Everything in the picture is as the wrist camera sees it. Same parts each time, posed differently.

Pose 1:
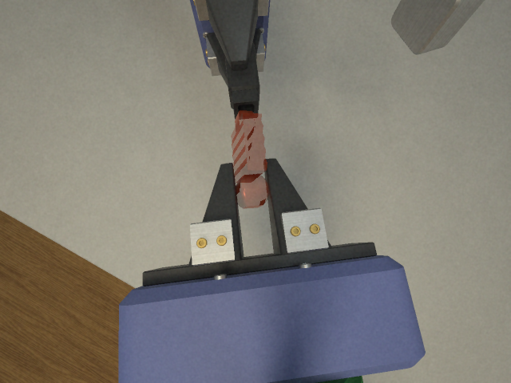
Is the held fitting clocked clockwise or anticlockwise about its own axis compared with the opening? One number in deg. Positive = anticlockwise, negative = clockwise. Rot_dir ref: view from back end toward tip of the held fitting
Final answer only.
-16

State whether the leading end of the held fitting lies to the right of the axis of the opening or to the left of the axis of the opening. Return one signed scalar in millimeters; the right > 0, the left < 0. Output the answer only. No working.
-1.5
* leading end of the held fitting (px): [244, 116]
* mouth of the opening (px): [246, 111]
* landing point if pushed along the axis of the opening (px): [243, 111]
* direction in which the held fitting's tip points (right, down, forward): [-0.10, -0.98, 0.18]

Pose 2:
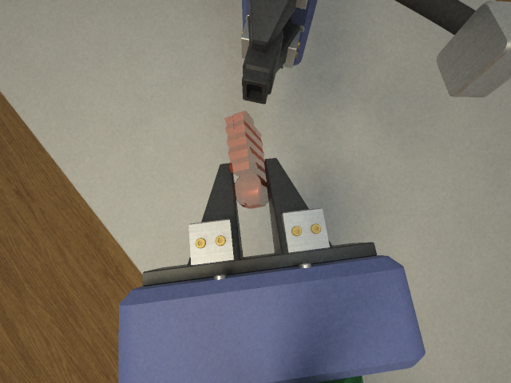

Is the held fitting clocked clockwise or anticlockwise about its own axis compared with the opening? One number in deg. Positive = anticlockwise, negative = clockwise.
22

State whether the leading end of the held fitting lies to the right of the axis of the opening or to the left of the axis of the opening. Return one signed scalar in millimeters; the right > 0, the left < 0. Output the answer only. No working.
-2.3
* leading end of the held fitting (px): [243, 117]
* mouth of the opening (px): [254, 92]
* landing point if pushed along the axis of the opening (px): [249, 96]
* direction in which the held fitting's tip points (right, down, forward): [-0.12, -0.97, 0.23]

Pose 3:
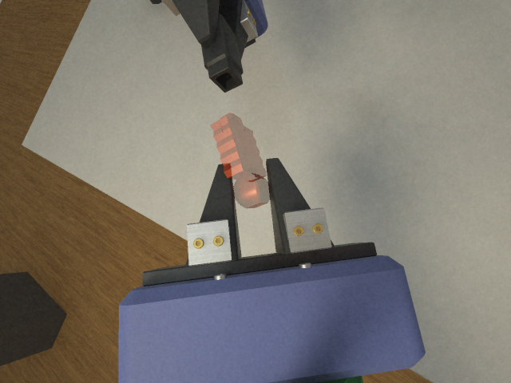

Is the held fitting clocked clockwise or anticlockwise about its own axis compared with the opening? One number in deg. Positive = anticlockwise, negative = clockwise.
4

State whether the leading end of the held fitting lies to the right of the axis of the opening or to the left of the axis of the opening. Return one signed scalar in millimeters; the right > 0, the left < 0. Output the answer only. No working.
-1.9
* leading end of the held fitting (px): [230, 119]
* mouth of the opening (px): [226, 81]
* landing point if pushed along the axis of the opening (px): [222, 77]
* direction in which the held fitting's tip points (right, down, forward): [-0.29, -0.93, 0.20]

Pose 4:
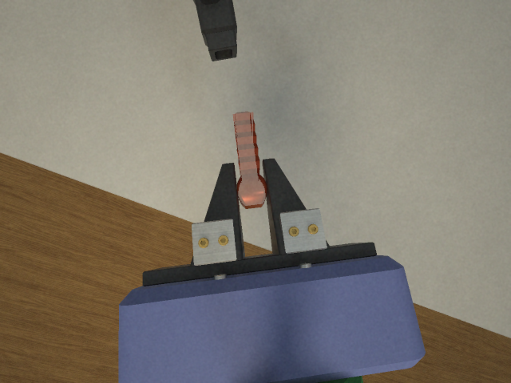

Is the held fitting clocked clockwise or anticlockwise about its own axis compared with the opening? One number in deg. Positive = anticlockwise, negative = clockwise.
0

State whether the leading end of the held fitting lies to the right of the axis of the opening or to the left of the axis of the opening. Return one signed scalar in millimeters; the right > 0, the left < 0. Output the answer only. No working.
3.7
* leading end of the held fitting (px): [242, 117]
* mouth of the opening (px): [223, 54]
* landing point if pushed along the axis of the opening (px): [231, 55]
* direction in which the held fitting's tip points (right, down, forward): [-0.12, -0.97, 0.23]

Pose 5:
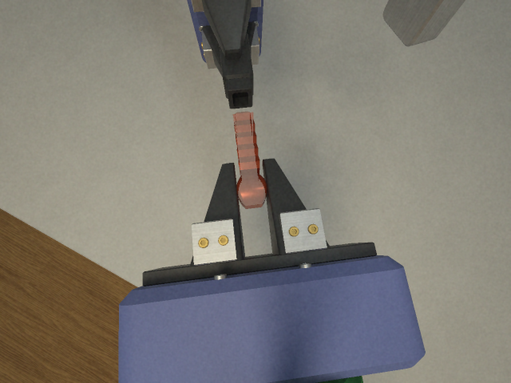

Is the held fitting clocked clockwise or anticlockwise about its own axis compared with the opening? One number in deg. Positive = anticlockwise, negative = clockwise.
0

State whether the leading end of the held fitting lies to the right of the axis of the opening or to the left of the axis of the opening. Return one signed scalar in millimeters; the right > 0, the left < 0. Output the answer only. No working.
0.0
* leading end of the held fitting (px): [242, 117]
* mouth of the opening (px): [240, 99]
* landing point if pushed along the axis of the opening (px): [240, 99]
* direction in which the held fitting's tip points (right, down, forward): [-0.12, -0.97, 0.23]

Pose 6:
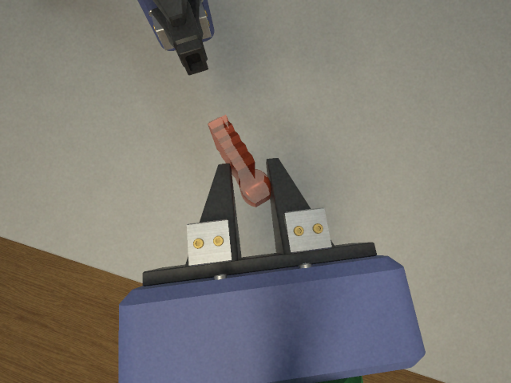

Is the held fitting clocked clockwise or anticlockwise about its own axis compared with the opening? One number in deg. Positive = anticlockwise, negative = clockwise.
-3

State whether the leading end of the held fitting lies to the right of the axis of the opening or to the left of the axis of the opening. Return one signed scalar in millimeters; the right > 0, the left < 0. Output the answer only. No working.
0.6
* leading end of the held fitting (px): [215, 125]
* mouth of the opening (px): [194, 62]
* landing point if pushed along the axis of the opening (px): [194, 59]
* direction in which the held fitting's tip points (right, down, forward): [-0.51, -0.82, 0.24]

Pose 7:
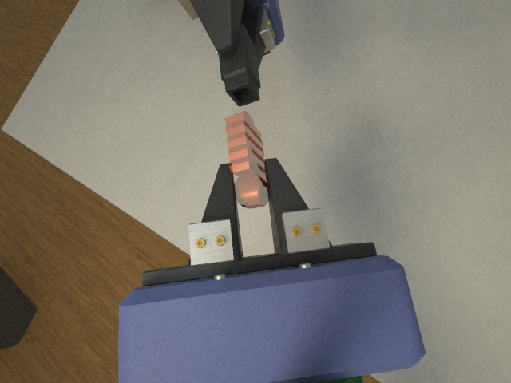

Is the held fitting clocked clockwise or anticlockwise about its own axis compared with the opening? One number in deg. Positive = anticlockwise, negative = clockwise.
0

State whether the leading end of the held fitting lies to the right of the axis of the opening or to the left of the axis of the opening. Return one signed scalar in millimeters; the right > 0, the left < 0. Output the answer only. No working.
-1.7
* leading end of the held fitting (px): [243, 117]
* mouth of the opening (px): [243, 95]
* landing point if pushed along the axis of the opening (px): [241, 100]
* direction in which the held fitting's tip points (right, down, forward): [-0.12, -0.97, 0.23]

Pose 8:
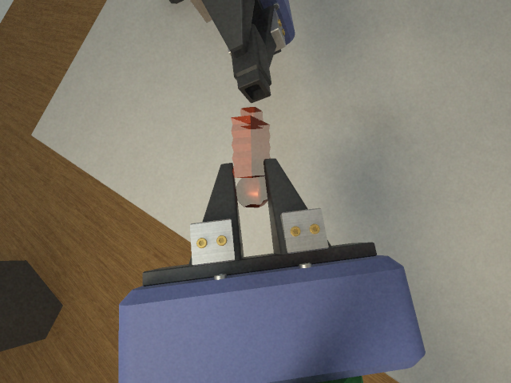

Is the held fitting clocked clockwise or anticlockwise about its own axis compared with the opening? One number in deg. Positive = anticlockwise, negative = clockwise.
0

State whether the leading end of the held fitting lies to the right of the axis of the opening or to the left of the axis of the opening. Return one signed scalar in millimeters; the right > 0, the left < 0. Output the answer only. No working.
-3.1
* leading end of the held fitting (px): [251, 109]
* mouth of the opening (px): [255, 92]
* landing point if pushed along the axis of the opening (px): [247, 81]
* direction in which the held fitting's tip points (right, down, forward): [-0.02, -0.99, -0.10]
